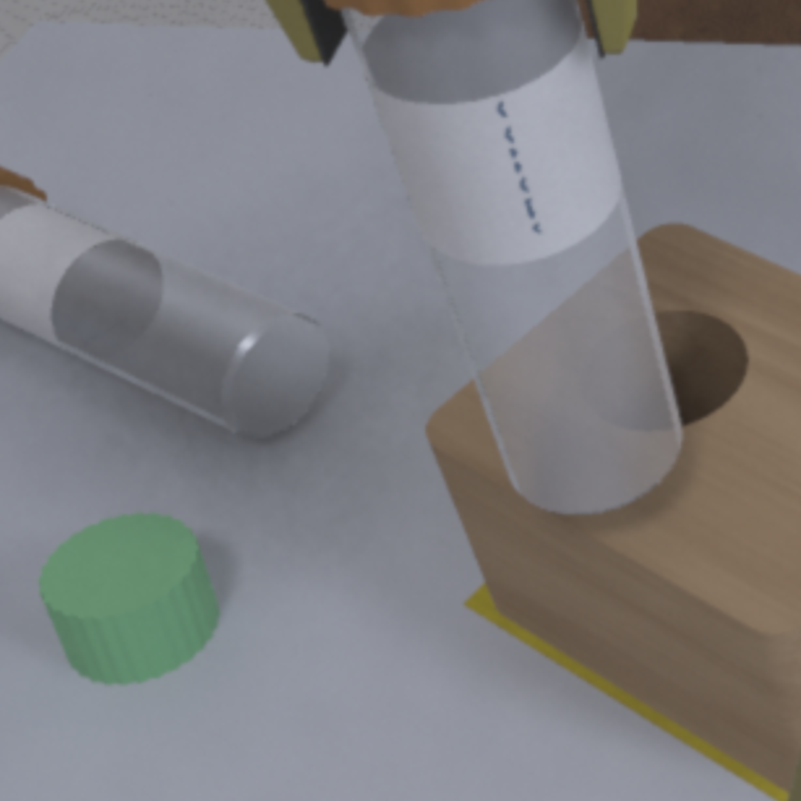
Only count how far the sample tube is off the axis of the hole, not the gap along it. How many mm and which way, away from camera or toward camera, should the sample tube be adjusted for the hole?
26 mm away from the camera.
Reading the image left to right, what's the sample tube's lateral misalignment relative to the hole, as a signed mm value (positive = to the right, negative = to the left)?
-14 mm
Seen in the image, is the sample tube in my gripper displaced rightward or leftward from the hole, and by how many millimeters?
Leftward, 14 mm
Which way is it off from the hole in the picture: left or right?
Left
